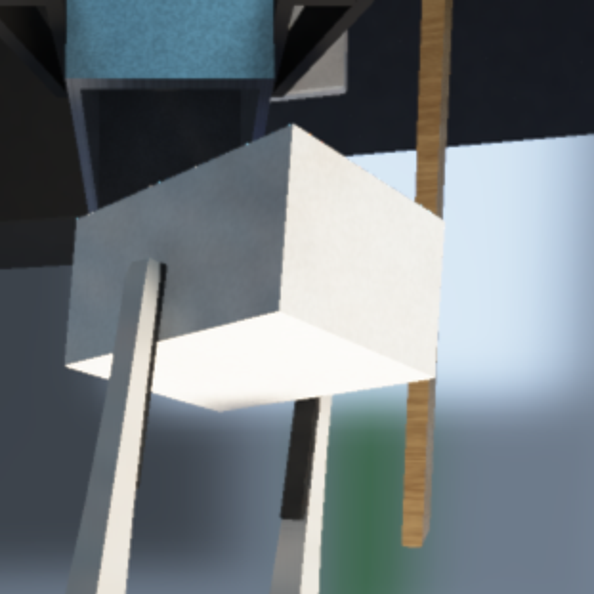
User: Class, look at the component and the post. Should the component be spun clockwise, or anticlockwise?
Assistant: anticlockwise
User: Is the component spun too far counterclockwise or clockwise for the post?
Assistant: Clockwise
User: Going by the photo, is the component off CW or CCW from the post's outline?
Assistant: It's off 43° CW.
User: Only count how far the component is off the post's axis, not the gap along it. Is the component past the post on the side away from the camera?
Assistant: No
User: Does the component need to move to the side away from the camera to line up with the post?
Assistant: Yes
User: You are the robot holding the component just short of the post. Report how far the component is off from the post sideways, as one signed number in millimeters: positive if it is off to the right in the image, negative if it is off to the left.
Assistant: +11.8 mm
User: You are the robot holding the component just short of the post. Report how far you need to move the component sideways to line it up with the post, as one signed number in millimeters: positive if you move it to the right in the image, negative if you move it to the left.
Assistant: -11.8 mm
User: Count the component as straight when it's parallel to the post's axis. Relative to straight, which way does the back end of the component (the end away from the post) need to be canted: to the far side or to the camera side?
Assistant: Camera side
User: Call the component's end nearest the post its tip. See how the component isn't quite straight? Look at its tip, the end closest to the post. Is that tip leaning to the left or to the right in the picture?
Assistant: Right
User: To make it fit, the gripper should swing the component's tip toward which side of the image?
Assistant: Left
